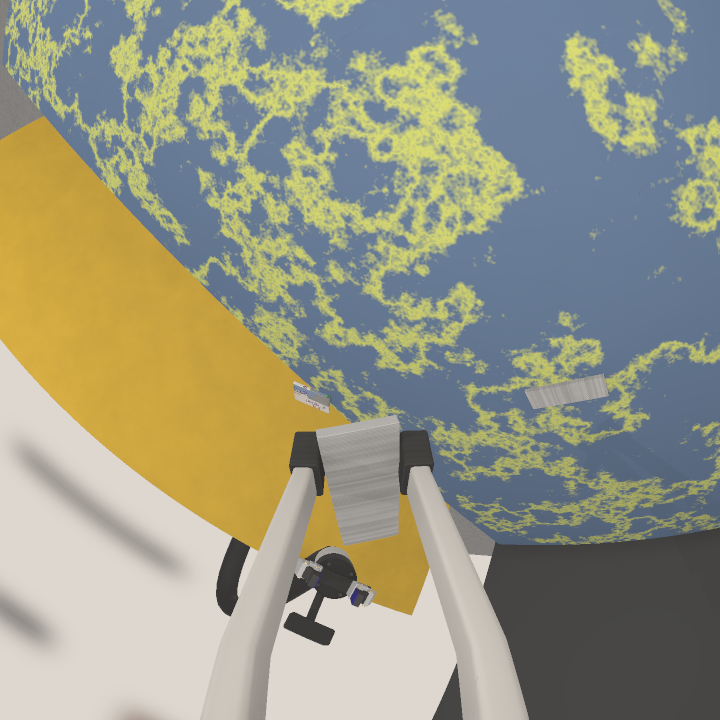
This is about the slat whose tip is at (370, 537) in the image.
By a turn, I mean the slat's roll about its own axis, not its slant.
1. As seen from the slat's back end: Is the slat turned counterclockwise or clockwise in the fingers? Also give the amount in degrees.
11° counterclockwise
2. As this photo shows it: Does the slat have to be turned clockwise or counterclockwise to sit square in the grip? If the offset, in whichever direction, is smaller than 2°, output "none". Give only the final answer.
Clockwise
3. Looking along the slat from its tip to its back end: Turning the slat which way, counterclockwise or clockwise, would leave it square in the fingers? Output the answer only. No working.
Counterclockwise
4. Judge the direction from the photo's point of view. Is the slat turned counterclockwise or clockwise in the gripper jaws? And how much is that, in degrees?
11° counterclockwise
